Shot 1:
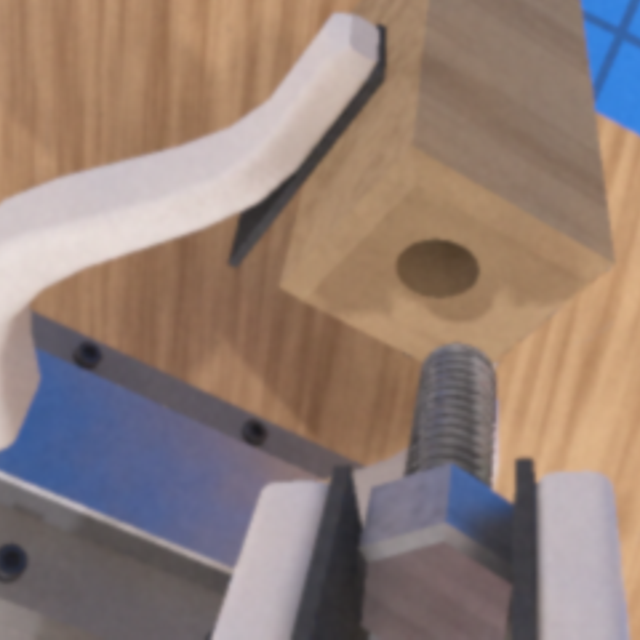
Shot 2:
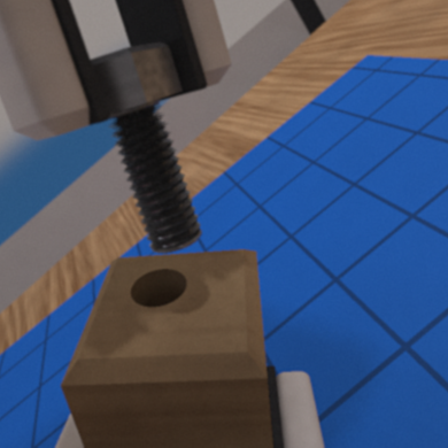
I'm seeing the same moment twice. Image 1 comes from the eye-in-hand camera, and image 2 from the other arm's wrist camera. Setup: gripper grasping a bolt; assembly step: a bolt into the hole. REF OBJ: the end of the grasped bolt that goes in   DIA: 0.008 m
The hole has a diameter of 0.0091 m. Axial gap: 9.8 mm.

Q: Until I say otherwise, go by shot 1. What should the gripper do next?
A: Swing the bolt's rear end 3 degrees to the right and 15 degrees away from the viewer, pivoting on its leading end. Shift the bolt 2.8 mm to the left and 4.3 mm toward the viewer. Then slide it straight in.
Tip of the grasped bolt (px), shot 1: (458, 374)
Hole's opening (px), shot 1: (437, 269)
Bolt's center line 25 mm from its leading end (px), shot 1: (437, 582)
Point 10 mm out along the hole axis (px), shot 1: (432, 346)
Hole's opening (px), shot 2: (158, 286)
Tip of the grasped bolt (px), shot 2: (177, 241)
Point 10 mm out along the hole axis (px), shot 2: (147, 234)
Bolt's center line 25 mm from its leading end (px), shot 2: (120, 72)
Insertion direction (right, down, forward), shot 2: [0.12, 0.90, 0.42]
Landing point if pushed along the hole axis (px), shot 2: (186, 293)
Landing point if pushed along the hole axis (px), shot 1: (461, 298)
